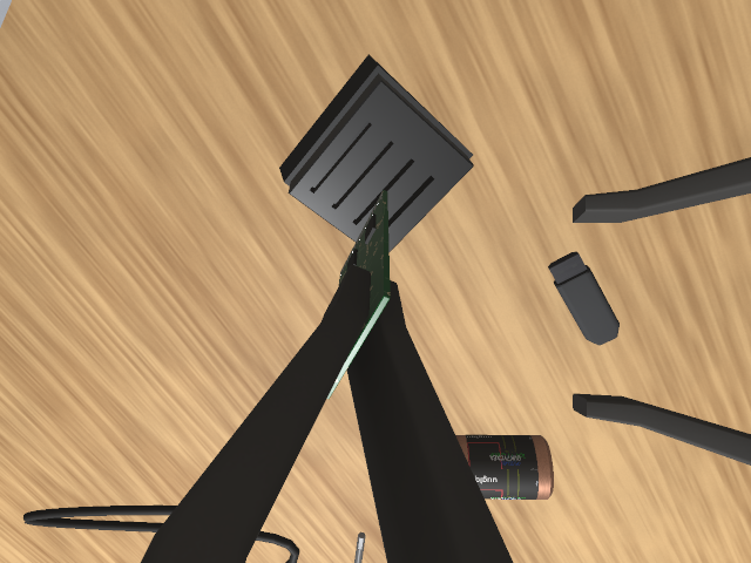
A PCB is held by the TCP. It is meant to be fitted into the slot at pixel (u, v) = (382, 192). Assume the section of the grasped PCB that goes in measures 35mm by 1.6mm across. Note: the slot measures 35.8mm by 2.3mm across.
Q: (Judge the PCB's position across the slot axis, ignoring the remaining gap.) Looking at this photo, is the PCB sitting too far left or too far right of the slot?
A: It's sitting too far left.

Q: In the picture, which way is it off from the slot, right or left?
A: left

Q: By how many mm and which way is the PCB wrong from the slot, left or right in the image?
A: 9.7 mm left

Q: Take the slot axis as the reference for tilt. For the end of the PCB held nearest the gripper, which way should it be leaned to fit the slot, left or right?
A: right

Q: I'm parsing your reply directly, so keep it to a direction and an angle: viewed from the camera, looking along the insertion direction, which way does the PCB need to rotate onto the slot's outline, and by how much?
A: clockwise 15°

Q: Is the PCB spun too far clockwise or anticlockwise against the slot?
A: anticlockwise

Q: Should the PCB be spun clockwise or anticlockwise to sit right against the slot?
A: clockwise
